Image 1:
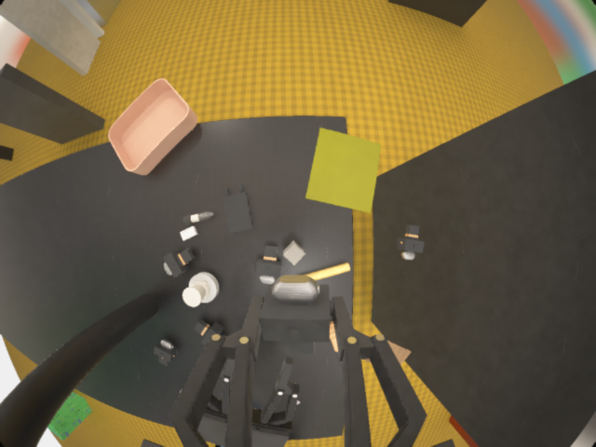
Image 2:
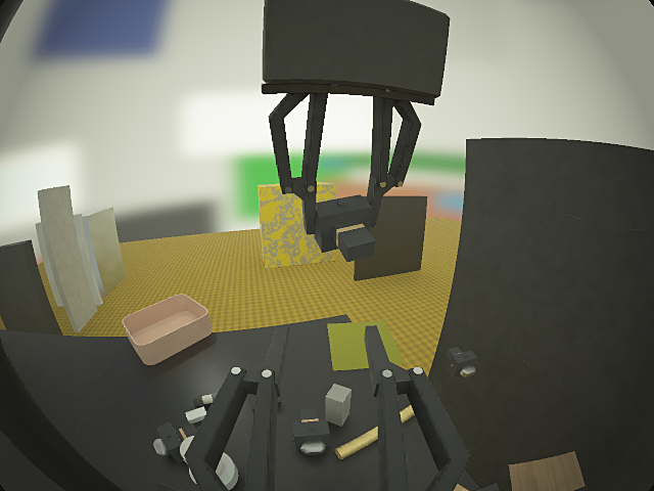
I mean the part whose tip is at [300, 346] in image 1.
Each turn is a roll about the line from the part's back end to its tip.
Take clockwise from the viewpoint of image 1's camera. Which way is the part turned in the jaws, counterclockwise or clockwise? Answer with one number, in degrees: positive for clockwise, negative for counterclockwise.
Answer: 5

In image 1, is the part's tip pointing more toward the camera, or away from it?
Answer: Away
